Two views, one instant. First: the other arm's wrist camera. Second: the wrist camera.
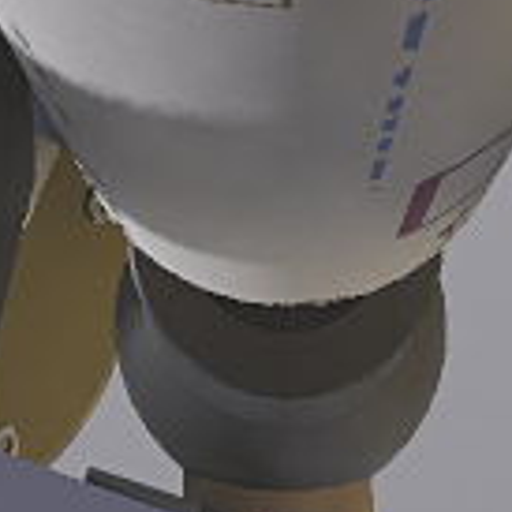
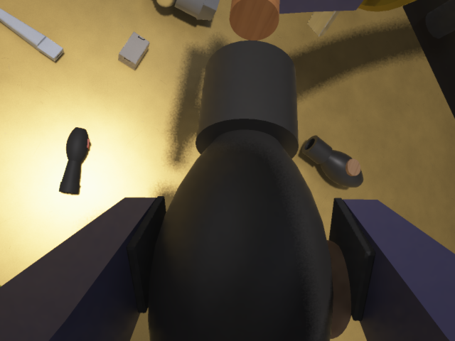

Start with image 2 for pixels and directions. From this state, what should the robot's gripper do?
It's lined up and straight, so push it straight on.
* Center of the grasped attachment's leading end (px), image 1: [285, 227]
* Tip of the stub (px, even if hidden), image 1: [286, 165]
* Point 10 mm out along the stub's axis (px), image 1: [286, 195]
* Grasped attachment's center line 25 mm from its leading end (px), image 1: [282, 281]
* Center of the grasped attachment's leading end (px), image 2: [249, 76]
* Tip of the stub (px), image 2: [254, 20]
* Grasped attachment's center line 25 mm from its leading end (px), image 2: [245, 158]
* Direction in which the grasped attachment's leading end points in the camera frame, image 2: [0.07, -0.90, 0.43]
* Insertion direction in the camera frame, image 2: [0.10, -0.90, 0.43]
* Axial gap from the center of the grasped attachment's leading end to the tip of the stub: 22.3 mm
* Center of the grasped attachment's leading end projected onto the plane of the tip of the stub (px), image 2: [254, 20]
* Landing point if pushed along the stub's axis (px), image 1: [285, 167]
